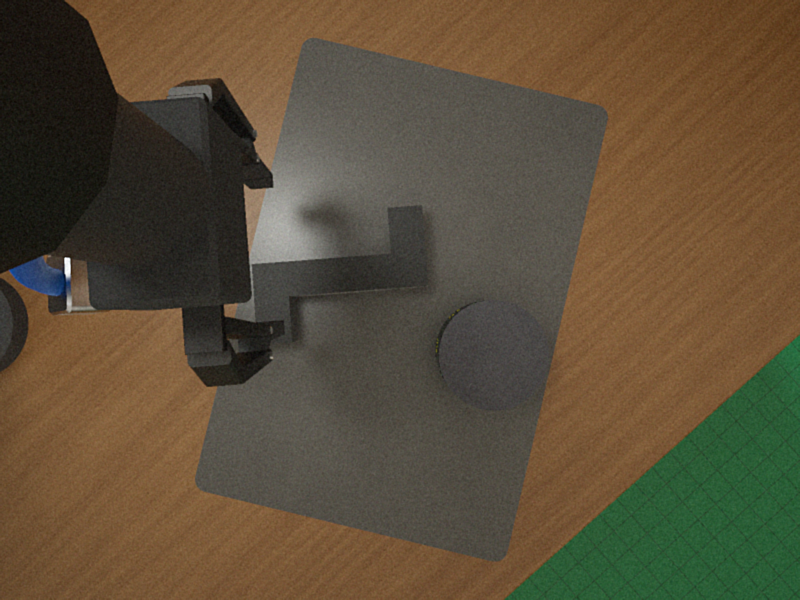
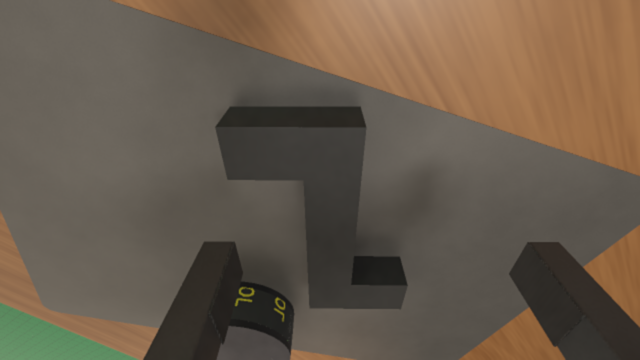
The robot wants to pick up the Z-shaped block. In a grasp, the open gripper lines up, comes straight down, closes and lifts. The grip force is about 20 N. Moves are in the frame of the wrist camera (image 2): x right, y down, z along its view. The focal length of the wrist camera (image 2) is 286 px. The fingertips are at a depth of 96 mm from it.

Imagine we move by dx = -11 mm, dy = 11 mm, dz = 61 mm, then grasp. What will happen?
The fingers miss it, and close on air.
